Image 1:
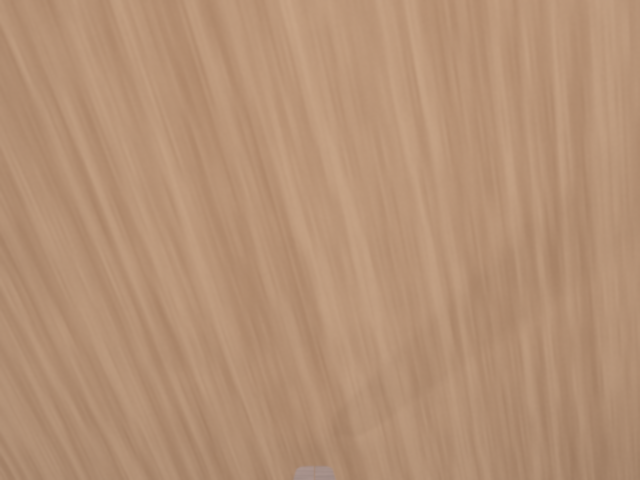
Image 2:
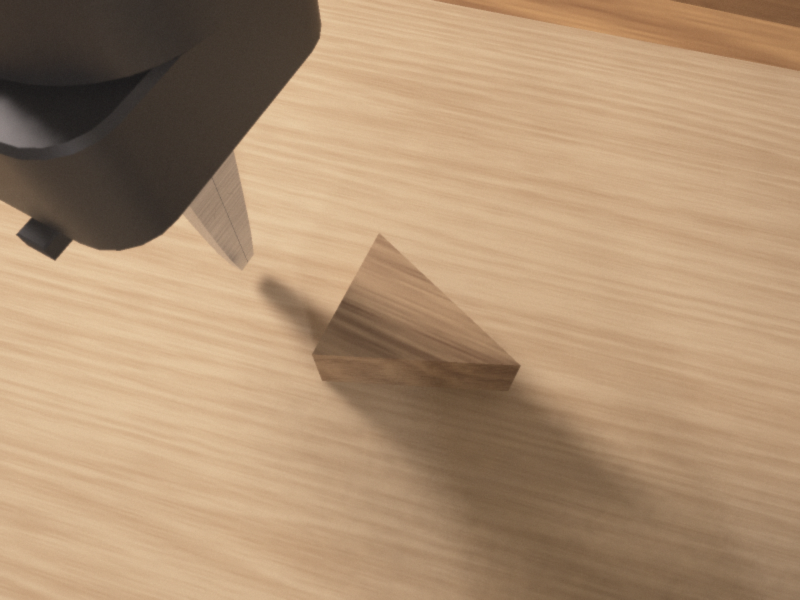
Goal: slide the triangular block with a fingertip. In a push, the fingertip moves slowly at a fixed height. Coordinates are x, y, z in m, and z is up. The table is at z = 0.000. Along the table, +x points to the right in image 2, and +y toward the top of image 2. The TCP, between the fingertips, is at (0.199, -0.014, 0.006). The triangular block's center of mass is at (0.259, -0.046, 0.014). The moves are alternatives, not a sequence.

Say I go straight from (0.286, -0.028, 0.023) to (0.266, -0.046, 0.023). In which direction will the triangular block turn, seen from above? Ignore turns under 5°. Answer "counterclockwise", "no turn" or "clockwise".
clockwise

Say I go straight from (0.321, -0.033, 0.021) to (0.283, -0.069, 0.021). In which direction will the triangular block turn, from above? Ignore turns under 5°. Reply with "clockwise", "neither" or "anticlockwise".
clockwise

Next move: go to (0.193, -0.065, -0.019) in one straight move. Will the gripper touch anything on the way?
Yes

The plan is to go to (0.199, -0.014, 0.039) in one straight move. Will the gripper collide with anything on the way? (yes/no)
no

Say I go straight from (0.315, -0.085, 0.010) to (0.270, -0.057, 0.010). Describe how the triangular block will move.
It slides, and turns counterclockwise by about 25° (seen from above).

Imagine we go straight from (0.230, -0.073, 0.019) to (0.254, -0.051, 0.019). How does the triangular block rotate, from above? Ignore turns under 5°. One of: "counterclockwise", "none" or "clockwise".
clockwise

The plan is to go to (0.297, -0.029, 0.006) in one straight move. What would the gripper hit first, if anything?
The triangular block

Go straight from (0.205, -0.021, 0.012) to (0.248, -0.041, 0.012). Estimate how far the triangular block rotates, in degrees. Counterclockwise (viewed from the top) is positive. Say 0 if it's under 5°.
0

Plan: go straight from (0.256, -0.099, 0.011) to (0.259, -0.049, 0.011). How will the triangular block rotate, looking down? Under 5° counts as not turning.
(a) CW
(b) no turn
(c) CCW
b

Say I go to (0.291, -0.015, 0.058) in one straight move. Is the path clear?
Yes.

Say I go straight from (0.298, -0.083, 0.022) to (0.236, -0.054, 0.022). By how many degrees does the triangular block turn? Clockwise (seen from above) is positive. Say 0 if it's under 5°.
15

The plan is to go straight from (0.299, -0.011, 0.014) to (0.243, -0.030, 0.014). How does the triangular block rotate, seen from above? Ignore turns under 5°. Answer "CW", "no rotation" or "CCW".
CCW

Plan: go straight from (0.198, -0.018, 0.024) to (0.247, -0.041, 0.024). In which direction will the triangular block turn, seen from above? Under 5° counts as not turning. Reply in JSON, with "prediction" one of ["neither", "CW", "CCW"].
{"prediction": "neither"}

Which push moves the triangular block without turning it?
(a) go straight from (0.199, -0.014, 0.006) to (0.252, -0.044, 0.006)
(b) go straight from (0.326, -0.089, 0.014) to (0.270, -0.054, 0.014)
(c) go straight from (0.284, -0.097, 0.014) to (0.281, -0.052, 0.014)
(a)
